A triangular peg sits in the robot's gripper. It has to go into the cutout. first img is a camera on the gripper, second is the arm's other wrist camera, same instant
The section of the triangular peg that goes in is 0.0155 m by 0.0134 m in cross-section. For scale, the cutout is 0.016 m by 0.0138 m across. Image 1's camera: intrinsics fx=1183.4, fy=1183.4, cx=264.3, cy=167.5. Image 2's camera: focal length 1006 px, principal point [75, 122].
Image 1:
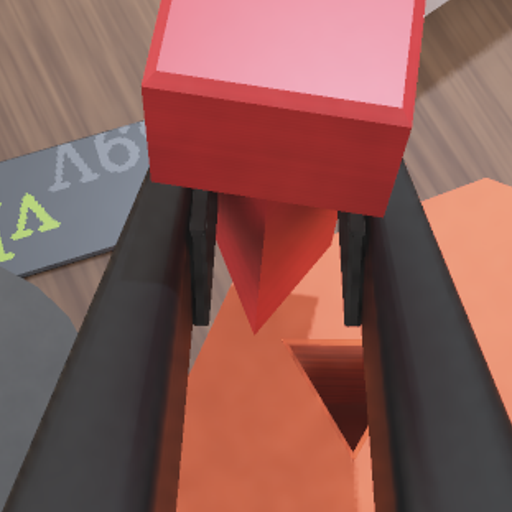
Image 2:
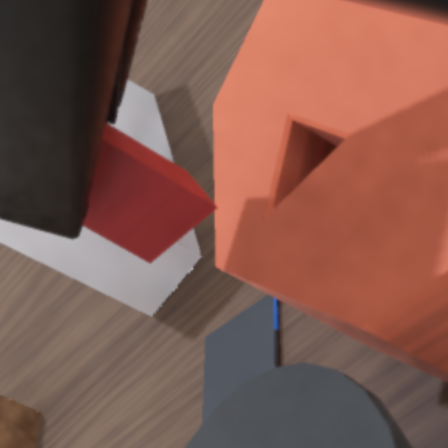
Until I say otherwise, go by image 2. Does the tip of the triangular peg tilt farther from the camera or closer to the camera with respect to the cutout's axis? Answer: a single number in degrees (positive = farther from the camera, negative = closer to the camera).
-1
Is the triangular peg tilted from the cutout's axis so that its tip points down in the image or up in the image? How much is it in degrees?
Down, 2 degrees
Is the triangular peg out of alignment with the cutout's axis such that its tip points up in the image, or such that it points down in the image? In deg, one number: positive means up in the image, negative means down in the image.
-2
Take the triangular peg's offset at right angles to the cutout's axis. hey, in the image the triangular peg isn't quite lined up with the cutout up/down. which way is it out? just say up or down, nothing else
down
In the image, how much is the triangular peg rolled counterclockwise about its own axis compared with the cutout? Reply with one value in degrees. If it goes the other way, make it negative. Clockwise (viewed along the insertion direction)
-8
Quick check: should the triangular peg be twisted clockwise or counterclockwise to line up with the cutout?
counterclockwise
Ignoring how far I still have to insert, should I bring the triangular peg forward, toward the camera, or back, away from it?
I should bring it forward.
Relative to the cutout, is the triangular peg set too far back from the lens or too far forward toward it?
Too far back from the lens, 4.2 mm.
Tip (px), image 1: [265, 267]
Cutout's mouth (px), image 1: [351, 378]
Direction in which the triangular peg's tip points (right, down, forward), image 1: [-0.04, 0.45, 0.89]
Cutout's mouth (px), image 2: [299, 155]
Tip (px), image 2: [184, 213]
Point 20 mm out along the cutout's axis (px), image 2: [187, 89]
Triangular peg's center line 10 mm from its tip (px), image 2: [128, 181]
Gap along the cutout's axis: 9.2 mm
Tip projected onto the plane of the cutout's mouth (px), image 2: [234, 240]
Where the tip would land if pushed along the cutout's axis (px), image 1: [265, 294]
